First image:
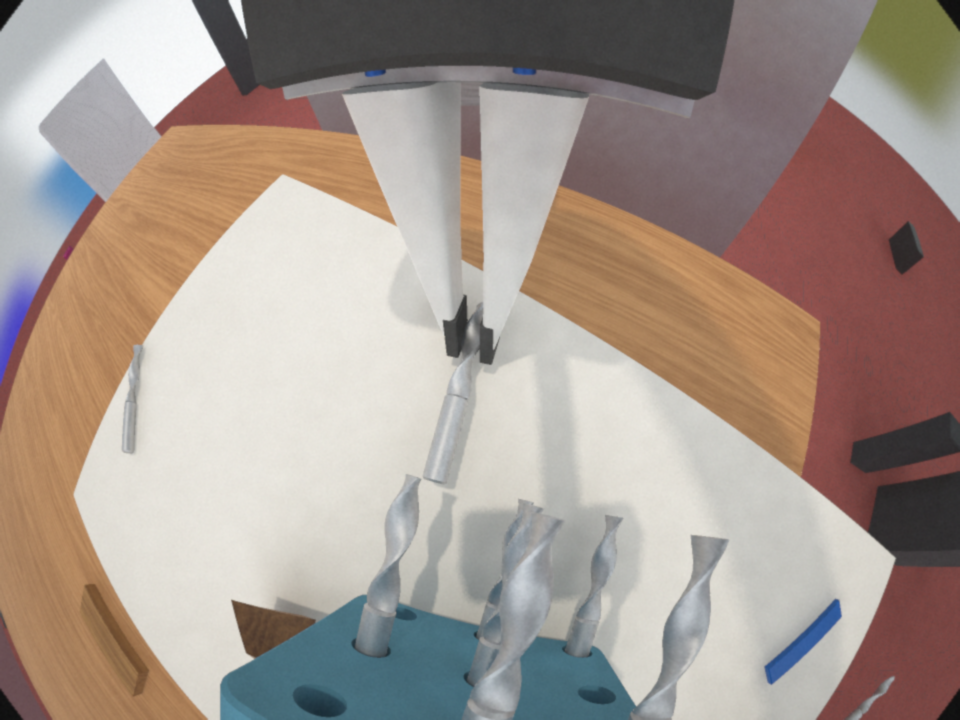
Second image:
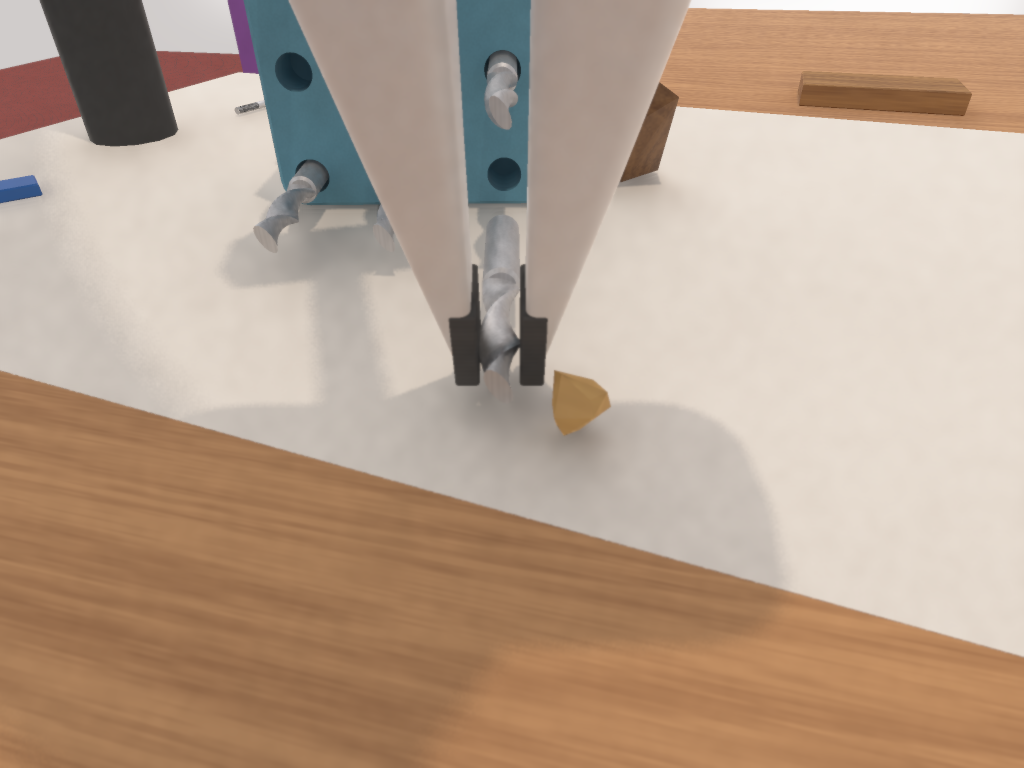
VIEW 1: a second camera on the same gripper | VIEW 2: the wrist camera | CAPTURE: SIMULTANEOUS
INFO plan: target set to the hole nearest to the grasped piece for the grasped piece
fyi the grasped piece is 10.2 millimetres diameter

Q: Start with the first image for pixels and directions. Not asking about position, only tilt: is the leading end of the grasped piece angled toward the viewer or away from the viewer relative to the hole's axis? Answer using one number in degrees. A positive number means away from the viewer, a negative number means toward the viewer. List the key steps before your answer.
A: Leading end at [433, 482]
50 mm back along its center line: [465, 366]
If it were straight, that would be at [464, 365]
The difference has a component of 1.2 px away from the viewer
At about 0.68 px/mm, that's 1.2 / 0.68 = 1.8 mm
Its tail end leans asin(1.8 / 50) = 2° that way, so its leading end points toward the viewer
Answer: -2
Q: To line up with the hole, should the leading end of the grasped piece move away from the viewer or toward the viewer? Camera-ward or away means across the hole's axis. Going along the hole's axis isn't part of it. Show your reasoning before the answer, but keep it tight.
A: The first image: leading end at [433, 482], hole at [401, 613]
The second image: leading end at [502, 228], hole at [504, 174]
Let g be the gap along the axis, d the offset away from the first image's camera, and s the offset to the right in the first image
s ≈ -0.4 mm
In the first image it looks 53.1 mm out along the axis: 0.92 g + 0.4 d = 53.1
In the second image it looks 16.1 mm out along the axis: 0.31 g + 0.93 d + 0.21 s = 16.1
Solving: g = 58.7 mm, d = -2.1 mm
Answer: away
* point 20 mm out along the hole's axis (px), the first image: [412, 571]
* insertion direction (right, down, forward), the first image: [-0.24, 0.92, -0.31]
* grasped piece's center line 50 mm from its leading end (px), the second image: [500, 313]
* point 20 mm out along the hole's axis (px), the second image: [503, 192]
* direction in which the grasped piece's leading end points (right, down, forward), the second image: [0.00, -0.60, 0.80]
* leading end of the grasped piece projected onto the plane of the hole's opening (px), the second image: [504, 168]
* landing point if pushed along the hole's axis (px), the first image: [400, 614]
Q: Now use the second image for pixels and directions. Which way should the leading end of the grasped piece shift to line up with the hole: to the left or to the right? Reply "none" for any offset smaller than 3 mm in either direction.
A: none
